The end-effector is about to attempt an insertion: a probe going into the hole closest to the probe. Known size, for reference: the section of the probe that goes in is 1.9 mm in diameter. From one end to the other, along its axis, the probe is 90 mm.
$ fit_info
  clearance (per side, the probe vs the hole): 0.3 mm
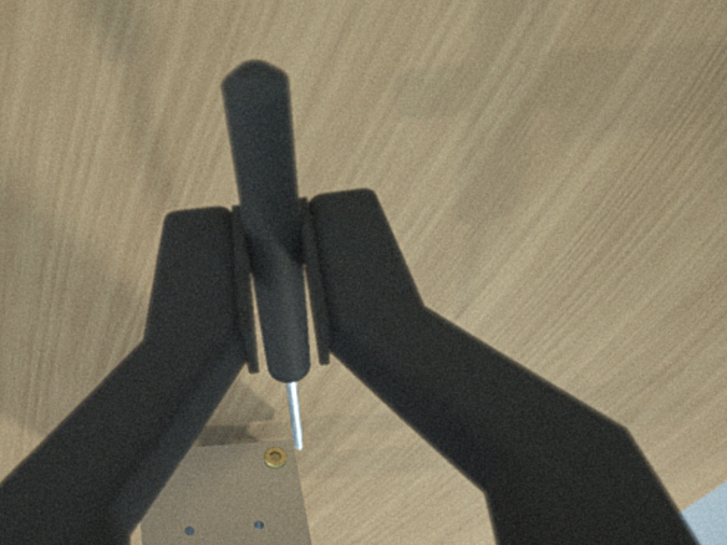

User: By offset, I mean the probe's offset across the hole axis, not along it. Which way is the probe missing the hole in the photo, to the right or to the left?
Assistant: It's missing it to the right.
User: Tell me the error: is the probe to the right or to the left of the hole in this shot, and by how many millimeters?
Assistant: To the right, 5.0 millimeters
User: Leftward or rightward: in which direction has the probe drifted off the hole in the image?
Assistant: Rightward
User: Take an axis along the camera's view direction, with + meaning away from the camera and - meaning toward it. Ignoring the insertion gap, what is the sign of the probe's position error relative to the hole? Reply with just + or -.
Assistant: +
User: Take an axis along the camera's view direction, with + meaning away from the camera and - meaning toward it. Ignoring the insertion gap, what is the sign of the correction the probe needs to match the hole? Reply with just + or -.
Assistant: -
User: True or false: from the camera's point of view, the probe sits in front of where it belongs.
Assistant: False
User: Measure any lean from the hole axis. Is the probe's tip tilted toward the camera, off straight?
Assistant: No.
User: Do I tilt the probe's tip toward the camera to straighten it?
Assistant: Yes.
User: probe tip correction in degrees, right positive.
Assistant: -8
